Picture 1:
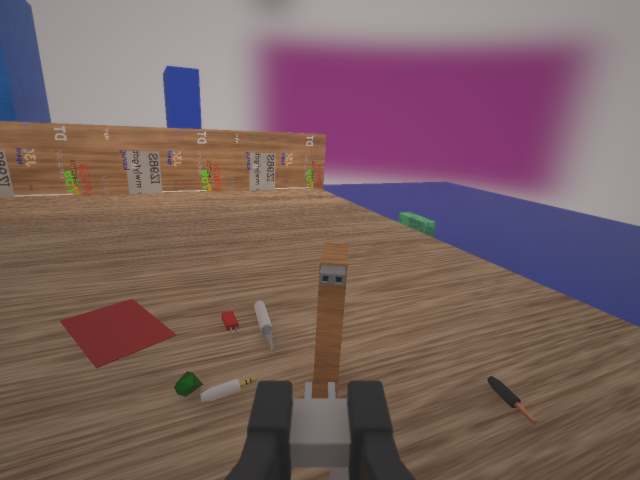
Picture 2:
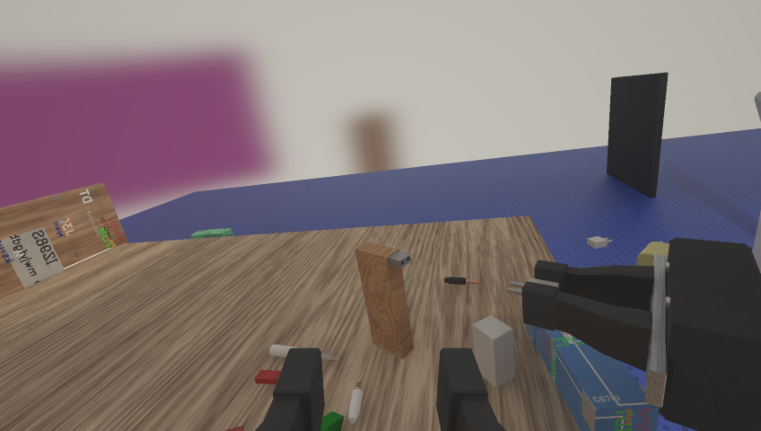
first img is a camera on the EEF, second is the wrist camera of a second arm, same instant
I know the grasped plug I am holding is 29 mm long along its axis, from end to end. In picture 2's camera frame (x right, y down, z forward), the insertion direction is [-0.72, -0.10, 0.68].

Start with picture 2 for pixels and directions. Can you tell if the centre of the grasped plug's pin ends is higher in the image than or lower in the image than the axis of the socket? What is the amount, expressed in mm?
Higher, 0.3 mm
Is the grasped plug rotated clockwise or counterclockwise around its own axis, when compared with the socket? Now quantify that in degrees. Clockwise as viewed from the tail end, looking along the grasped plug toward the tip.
Counterclockwise, 3 degrees
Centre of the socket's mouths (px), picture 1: (332, 279)
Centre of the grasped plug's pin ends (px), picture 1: (319, 384)
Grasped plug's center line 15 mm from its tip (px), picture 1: (319, 417)
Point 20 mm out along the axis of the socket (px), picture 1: (329, 294)
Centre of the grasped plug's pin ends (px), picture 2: (509, 286)
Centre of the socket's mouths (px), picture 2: (405, 261)
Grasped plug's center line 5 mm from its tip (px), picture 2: (517, 288)
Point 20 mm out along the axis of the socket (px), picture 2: (424, 265)
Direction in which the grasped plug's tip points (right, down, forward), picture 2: [-0.78, -0.08, 0.62]
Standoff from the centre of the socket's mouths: 89.7 mm
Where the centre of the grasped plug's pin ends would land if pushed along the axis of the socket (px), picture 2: (406, 261)
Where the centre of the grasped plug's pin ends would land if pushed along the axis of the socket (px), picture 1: (333, 280)
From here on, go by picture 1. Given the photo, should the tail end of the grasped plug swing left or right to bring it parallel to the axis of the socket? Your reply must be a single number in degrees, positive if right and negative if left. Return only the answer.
-5
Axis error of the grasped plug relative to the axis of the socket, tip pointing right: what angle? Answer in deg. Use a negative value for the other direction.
-5
